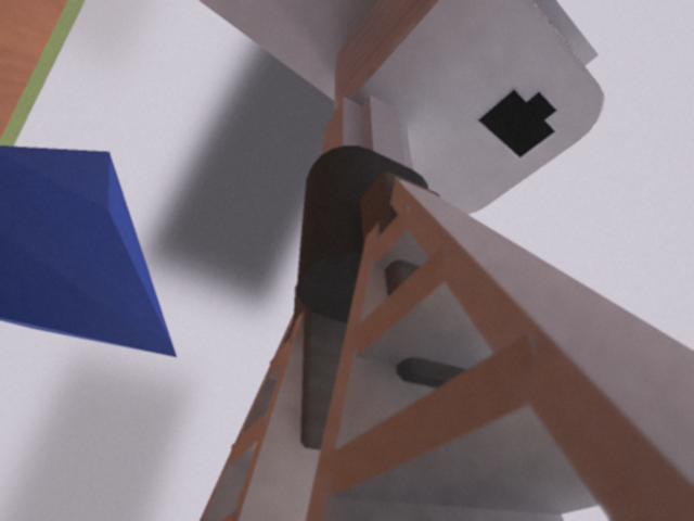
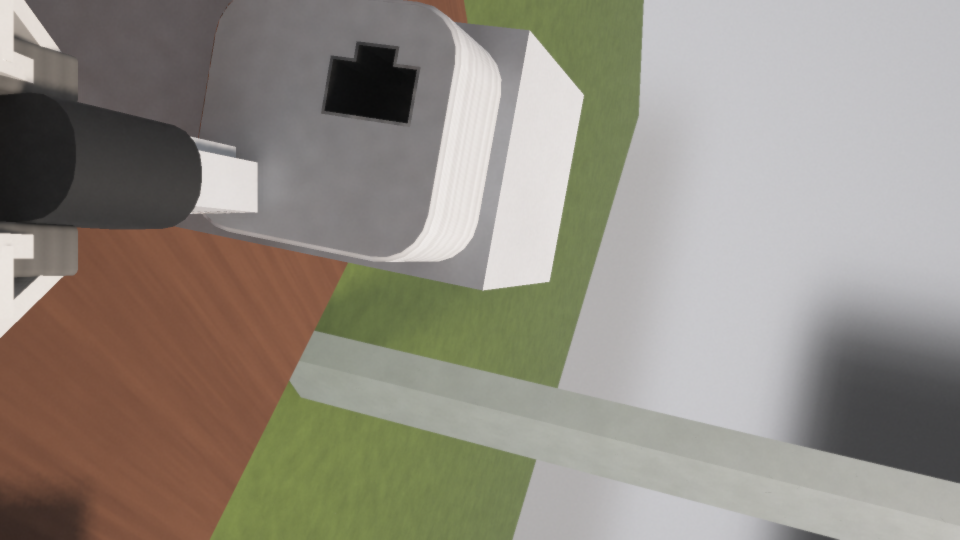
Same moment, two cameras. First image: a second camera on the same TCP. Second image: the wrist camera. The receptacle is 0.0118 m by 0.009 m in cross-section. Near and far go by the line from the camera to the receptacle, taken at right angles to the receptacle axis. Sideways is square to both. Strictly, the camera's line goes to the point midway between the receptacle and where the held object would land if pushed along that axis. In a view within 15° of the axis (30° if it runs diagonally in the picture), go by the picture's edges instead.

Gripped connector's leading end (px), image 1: (365, 128)
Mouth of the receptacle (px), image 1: (517, 125)
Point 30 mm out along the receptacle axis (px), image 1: (585, 268)
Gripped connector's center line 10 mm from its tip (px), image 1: (367, 166)
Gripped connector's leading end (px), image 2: (221, 188)
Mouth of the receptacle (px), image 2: (369, 90)
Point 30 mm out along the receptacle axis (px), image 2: (233, 25)
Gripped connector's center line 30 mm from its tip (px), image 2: (35, 162)
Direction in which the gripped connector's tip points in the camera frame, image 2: [0.30, 0.01, 0.95]
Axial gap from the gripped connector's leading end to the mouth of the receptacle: 0.3 mm
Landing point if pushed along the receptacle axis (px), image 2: (222, 189)
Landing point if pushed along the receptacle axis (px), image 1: (365, 127)

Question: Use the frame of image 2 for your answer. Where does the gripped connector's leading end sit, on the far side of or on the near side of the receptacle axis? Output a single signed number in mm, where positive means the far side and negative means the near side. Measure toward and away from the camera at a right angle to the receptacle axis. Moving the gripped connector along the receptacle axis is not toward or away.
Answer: 17.5

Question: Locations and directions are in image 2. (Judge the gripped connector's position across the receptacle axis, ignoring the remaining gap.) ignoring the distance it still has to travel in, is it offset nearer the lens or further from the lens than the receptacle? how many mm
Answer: further from the lens, 17.5 mm

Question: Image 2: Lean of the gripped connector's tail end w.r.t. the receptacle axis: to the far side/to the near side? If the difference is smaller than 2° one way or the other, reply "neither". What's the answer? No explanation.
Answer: neither

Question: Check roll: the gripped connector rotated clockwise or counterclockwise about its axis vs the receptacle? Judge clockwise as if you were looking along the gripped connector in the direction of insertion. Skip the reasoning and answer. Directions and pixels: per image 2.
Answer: Counterclockwise

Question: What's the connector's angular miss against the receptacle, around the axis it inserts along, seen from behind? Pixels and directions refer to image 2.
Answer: 10.6 degrees counterclockwise

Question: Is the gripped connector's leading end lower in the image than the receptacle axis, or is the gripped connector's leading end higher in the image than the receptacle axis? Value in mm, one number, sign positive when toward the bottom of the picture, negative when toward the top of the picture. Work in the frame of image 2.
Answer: 17.5

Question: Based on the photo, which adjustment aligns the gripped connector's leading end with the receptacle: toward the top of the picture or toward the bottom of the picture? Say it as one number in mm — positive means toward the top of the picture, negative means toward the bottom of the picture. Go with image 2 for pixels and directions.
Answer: 17.5
